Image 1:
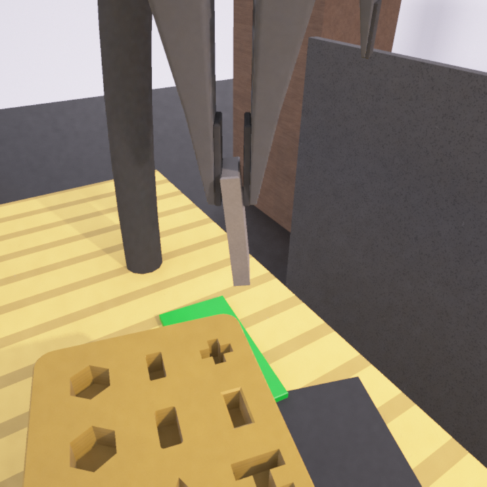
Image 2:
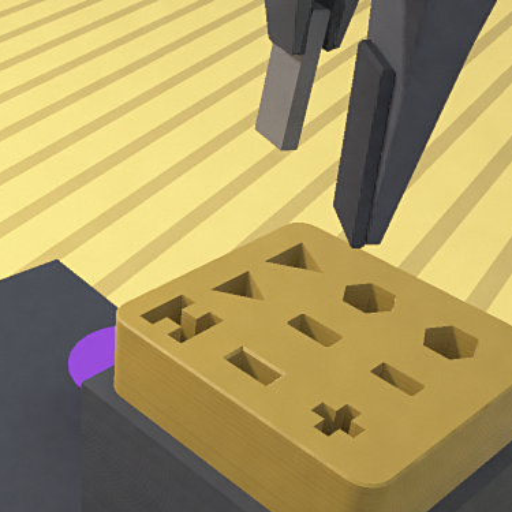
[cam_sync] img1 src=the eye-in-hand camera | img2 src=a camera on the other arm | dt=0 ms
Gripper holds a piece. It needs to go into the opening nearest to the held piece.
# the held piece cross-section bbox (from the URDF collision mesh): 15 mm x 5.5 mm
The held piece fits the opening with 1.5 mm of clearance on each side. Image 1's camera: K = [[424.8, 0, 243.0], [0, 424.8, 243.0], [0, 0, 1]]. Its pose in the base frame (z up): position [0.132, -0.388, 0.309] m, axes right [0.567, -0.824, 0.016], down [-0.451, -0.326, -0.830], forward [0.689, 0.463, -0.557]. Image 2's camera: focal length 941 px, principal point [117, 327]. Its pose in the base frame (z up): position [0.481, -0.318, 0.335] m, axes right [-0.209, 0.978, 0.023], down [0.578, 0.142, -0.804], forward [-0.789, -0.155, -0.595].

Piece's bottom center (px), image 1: [241, 272]
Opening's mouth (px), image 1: [237, 407]
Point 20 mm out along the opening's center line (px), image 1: [237, 378]
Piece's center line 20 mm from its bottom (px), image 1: [236, 223]
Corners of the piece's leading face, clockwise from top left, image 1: [235, 261], [248, 260], [248, 285], [234, 286]
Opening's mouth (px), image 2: [254, 365]
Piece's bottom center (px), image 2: [275, 140]
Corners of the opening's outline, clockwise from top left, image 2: [226, 357], [243, 347], [283, 373], [266, 384]
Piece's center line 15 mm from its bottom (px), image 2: [286, 90]
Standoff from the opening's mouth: 80 mm
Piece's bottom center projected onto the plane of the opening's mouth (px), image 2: [246, 359]
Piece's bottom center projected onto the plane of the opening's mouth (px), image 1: [239, 414]
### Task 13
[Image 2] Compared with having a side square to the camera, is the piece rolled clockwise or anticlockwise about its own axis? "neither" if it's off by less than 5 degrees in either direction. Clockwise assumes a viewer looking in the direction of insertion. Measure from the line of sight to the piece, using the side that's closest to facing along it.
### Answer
Anticlockwise
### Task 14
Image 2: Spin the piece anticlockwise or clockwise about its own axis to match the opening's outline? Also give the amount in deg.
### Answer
Anticlockwise, 19 degrees
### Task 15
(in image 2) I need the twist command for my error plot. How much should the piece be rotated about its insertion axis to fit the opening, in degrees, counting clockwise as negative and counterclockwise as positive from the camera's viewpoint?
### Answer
19°
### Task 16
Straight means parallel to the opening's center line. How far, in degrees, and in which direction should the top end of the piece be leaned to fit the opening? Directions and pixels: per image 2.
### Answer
5° to the left
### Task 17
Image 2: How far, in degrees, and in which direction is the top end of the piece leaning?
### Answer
5° to the right
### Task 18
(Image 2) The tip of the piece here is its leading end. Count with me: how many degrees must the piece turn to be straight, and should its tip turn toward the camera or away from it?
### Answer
3 degrees, away from the camera.
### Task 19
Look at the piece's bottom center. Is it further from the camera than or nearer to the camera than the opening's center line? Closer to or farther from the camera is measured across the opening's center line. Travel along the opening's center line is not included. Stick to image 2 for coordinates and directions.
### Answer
Further
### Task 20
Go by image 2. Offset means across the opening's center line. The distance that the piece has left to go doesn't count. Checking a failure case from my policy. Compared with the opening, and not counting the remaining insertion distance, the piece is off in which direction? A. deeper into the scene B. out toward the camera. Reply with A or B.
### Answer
A
